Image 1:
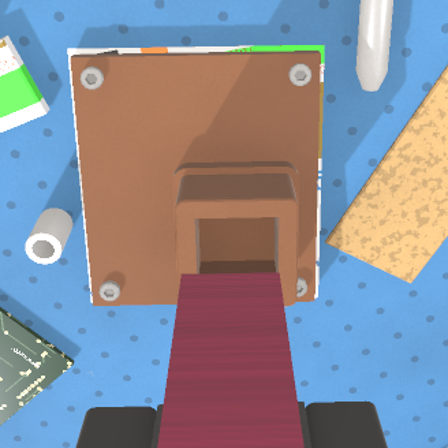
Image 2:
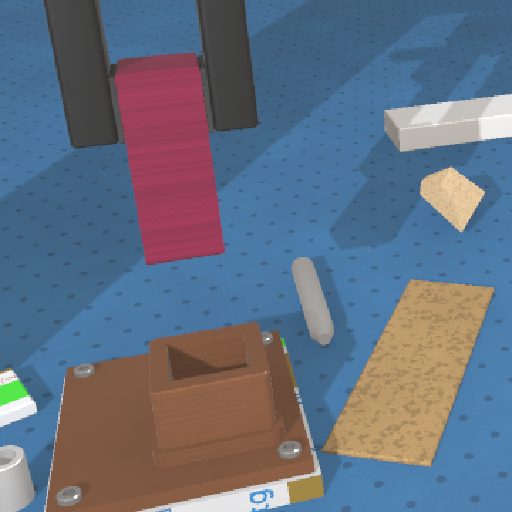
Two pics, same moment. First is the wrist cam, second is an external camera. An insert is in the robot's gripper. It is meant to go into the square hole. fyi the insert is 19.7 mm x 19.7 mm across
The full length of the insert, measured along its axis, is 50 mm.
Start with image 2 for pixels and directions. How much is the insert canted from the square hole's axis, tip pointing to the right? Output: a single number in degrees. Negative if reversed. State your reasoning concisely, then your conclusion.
Tip at (184, 245)
30 mm back along its center line: (168, 138)
If it were straight, that would be at (168, 138)
The difference has a component of 0.0 px to the left
At about 4.07 px/mm, that's 0.0 / 4.07 = 0.0 mm
Its rear end leans asin(0.0 / 30) = 0° that way
Answer: 0

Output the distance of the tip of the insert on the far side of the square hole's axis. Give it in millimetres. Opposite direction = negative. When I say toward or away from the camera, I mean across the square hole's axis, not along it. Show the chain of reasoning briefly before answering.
Image 2: tip at (184, 245), square hole at (207, 355)
Image 1: tip at (231, 313), square hole at (237, 255)
Let g be the gap along the axis, d the offset away from image 2's camera, and s the offset to the right in image 2
s ≈ -1.5 mm
In image 2 it looks 29.6 mm out along the axis: 0.88 g + 0.48 d = 29.6
In image 1 it looks 11.7 mm out along the axis: 0.49 g - 0.87 d - 0.01 s = 11.7
Solving: g = 31.3 mm, d = 4.2 mm
Answer: 4.2

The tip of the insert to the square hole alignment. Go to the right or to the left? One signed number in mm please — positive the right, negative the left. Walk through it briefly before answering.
Tip at (184, 245), square hole at (207, 355)
Gap along the axis ≈ 31.4 mm
Pushed straight in, it lands at (200, 349)
Its miss has a component of 5.8 px to the left
Scale that way ≈ 3.77 px/mm
Offset = 5.8 / 3.77 = 1.5 mm
Answer: 1.5

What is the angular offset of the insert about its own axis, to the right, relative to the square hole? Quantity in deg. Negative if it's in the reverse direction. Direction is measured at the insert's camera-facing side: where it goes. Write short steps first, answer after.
Across its tip, its midline runs from (148, 251) to (220, 240)
Matched to the square hole, that would run from (148, 251) to (220, 240)
So it's rolled about 0°
Answer: 0

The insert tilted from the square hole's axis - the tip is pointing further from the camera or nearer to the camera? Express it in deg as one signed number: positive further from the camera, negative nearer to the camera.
0

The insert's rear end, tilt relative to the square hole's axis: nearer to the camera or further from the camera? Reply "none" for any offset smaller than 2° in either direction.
none
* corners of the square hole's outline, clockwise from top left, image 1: (194, 218), (279, 217), (278, 291), (197, 292)
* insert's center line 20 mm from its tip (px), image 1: (231, 380)
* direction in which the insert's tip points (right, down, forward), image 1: [-0.02, -0.29, 0.96]
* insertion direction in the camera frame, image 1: [-0.02, -0.29, 0.96]
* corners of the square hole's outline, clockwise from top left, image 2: (167, 344), (242, 330), (249, 366), (168, 381)
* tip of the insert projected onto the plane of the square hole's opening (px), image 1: (230, 241)

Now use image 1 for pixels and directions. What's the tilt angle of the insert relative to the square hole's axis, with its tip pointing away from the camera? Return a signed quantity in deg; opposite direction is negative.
0

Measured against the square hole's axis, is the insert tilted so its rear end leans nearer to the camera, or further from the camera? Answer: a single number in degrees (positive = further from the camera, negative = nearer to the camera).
0
